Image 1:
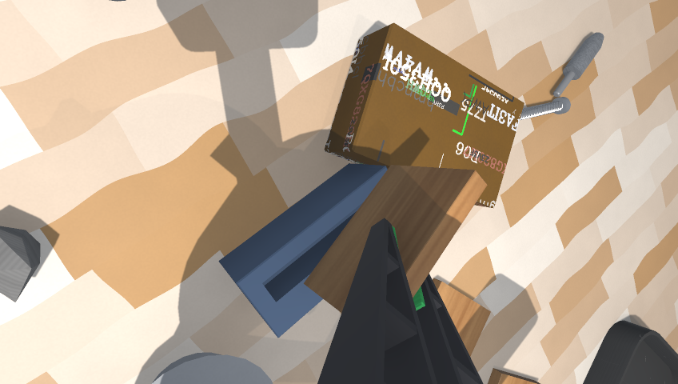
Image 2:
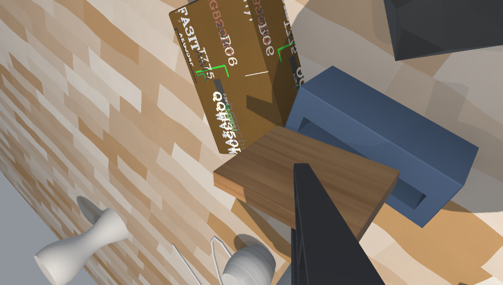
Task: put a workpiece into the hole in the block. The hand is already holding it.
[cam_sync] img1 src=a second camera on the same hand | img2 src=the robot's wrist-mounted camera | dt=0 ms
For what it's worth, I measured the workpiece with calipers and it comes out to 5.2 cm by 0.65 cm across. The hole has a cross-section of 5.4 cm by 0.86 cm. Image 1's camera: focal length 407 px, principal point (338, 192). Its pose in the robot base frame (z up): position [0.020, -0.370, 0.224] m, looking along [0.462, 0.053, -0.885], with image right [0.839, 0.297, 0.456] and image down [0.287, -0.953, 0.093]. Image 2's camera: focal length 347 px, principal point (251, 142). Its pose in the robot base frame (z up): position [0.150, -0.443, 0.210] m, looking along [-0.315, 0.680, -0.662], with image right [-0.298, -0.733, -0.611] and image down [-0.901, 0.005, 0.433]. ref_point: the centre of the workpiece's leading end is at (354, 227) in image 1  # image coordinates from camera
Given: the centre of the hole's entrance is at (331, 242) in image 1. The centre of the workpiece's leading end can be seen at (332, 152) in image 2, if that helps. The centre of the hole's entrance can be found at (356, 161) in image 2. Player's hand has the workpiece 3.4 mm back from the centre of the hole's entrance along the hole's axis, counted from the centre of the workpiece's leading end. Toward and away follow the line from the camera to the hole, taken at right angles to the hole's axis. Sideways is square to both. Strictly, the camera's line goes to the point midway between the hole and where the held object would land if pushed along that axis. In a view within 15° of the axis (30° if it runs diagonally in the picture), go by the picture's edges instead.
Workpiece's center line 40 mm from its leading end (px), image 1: (429, 252)
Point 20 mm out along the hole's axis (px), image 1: (359, 255)
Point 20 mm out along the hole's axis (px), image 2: (333, 187)
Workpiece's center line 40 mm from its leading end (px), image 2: (274, 209)
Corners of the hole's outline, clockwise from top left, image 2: (303, 116), (426, 195), (414, 209), (297, 131)
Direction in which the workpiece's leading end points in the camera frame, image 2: [0.61, -0.43, 0.66]
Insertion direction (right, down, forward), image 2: [0.61, -0.43, 0.66]
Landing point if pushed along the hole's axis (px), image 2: (336, 148)
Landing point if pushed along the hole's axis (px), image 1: (350, 225)

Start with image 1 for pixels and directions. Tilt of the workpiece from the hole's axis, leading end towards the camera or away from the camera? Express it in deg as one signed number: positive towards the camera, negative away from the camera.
0.0

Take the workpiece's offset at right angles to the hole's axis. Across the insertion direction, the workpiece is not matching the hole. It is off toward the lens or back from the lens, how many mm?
Back from the lens, 4.7 mm.

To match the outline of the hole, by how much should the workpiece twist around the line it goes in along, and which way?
Clockwise, 15.7°.

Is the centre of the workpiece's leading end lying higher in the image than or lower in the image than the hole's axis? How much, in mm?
Higher, 8.0 mm
